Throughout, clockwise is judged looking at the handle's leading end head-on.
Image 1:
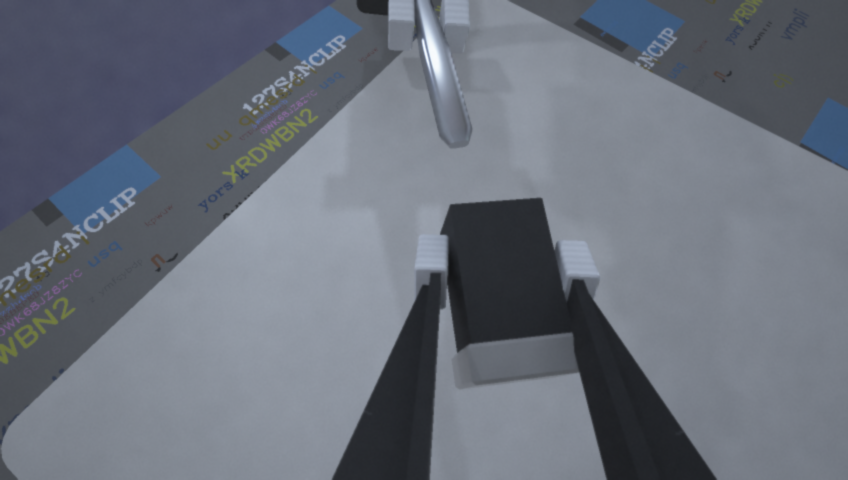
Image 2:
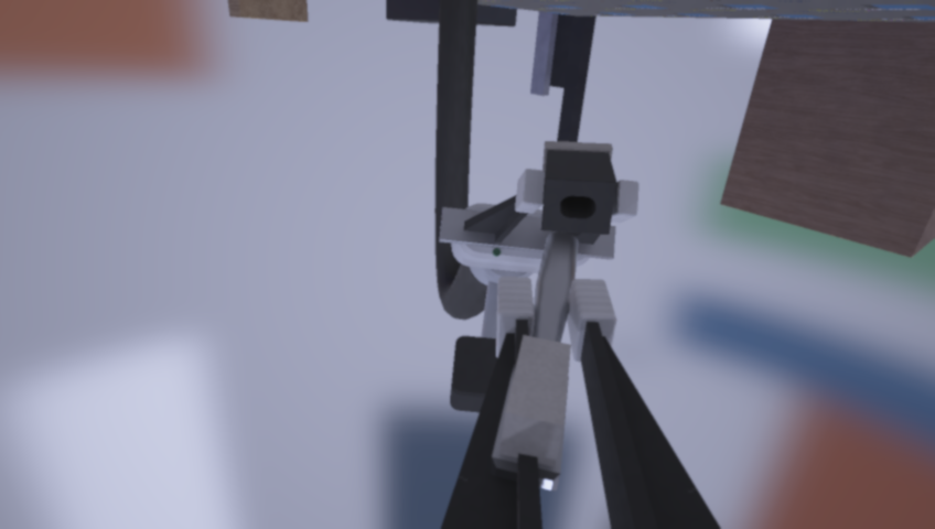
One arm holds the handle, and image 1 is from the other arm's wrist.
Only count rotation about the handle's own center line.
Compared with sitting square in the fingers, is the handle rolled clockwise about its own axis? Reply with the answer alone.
no

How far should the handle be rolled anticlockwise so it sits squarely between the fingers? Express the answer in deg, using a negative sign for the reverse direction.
-4.3
